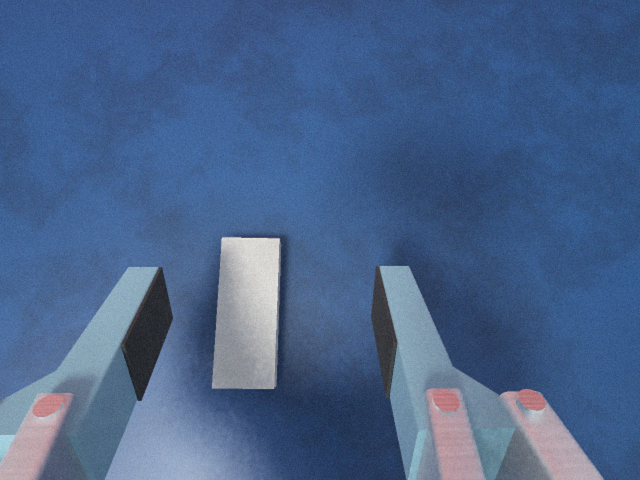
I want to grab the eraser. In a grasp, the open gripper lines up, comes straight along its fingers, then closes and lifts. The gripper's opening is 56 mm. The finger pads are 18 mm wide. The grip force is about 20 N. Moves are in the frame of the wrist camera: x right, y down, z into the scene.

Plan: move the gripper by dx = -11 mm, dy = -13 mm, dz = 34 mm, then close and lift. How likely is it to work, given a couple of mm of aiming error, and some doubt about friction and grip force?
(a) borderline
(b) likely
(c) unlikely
a

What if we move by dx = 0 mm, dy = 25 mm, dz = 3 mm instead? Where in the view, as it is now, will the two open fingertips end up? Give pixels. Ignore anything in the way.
[171, 380] and [371, 378]
